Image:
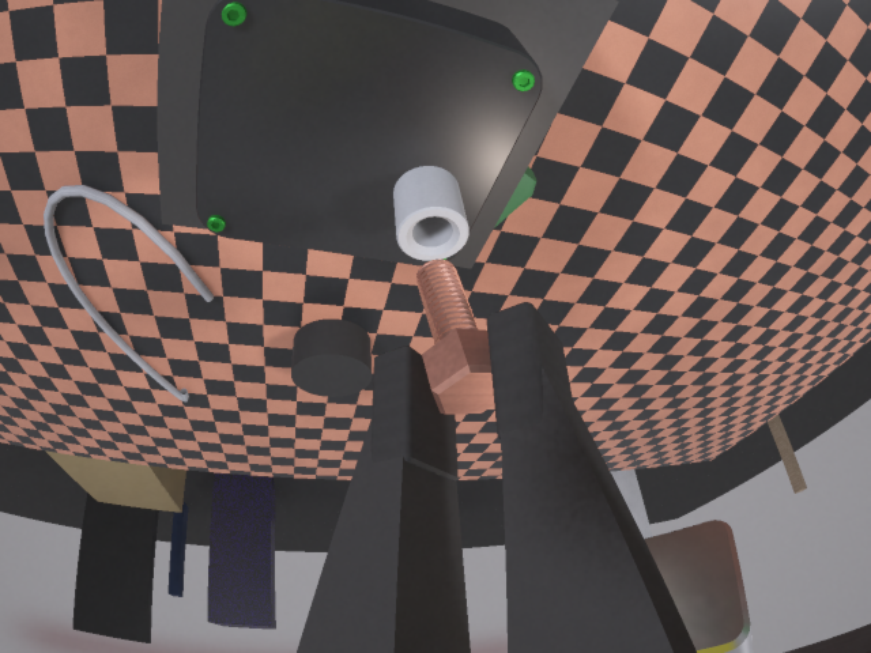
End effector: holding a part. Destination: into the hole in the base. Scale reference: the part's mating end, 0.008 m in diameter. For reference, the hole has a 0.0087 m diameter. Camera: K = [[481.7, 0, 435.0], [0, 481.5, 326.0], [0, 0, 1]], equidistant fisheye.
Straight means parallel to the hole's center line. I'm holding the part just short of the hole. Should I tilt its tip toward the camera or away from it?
Toward the camera.
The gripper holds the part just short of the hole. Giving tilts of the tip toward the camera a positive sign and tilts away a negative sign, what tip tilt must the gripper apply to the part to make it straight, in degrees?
+4°
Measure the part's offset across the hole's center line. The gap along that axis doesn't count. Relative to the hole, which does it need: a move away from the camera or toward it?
away
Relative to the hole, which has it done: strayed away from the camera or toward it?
toward
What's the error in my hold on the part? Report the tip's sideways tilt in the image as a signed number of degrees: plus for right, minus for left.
-7°
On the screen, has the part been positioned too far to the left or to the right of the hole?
It has been positioned too far to the left.
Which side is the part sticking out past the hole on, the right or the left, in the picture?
left
